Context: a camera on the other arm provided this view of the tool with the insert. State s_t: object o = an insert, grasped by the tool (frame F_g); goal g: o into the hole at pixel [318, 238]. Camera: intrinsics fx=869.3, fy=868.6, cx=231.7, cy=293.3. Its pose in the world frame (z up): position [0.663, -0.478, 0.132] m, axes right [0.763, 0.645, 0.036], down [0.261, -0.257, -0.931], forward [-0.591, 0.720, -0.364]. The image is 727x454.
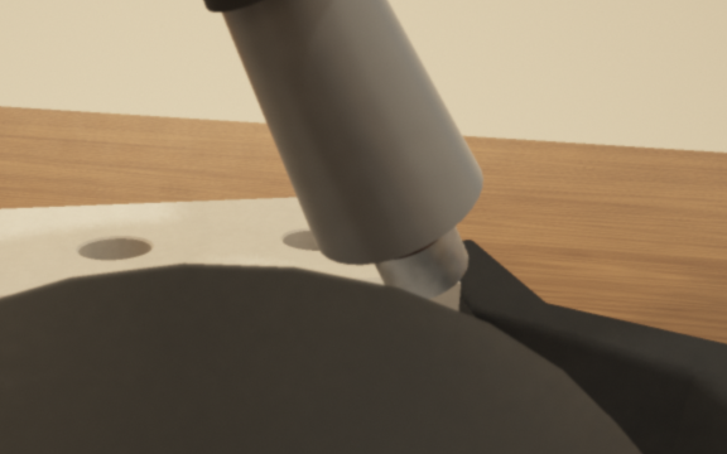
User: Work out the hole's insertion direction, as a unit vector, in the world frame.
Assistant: [0.04, 0.04, -1.00]

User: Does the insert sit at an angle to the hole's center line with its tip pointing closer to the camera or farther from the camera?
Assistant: Farther

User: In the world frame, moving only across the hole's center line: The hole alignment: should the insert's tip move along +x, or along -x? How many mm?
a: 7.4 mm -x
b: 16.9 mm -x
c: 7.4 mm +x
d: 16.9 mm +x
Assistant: b

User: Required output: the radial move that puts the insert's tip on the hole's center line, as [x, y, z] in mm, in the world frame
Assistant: [-16.9, 8.7, -0.3]

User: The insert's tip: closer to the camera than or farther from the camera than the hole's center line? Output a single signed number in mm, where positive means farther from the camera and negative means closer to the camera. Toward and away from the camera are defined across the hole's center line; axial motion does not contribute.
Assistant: -16.2

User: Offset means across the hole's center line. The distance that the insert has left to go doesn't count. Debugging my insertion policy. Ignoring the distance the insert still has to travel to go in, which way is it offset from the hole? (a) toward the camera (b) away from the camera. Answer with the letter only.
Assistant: a
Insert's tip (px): (427, 273)
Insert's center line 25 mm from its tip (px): (298, 1)
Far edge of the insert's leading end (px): (421, 249)
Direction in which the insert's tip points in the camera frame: [0.46, 0.72, 0.51]
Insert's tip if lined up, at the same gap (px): (319, 214)
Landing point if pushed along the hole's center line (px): (425, 302)
